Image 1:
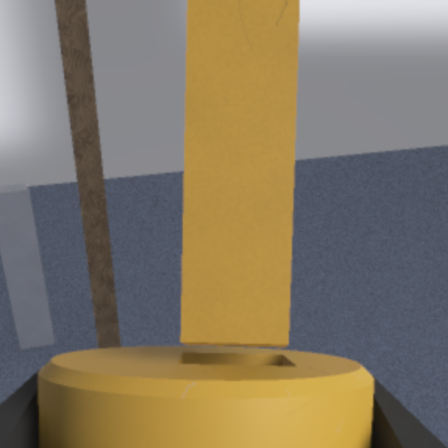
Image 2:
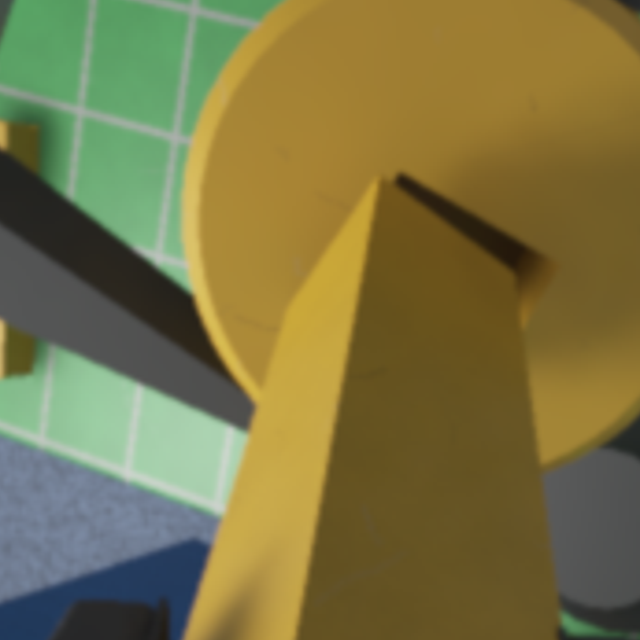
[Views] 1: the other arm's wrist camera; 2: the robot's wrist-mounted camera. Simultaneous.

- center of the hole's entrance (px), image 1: (234, 358)
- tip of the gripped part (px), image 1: (237, 344)
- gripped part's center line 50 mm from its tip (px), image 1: (244, 92)
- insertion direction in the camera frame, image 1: [-0.02, 0.99, 0.13]
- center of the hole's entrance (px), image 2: (436, 298)
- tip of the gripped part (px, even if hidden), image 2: (400, 289)
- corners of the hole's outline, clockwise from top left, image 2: (399, 170), (561, 265), (469, 414), (315, 330)
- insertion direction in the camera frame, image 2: [0.05, -0.52, 0.85]
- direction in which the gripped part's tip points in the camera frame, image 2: [0.00, -0.55, 0.84]
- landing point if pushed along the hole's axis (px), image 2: (402, 281)
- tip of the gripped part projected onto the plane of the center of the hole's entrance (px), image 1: (237, 361)
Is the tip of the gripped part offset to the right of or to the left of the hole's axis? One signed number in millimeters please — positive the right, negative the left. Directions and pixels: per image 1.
+1
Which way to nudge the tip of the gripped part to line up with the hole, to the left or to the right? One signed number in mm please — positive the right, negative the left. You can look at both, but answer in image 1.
-1
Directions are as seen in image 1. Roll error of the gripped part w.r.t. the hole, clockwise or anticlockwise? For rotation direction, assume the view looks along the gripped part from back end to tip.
clockwise
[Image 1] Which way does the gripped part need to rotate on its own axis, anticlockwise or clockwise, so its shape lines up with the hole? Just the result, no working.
anticlockwise
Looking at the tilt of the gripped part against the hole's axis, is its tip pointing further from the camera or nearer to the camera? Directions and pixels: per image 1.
nearer
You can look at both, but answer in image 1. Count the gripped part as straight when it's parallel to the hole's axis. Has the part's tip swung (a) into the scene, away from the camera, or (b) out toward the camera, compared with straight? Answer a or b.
b
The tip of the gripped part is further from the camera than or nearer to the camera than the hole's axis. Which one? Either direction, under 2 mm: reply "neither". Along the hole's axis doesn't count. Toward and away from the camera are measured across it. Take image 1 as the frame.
nearer
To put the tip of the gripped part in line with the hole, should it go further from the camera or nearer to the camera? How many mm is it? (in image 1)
further, 5 mm
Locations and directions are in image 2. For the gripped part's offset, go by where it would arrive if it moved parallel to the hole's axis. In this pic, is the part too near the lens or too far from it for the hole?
Too near
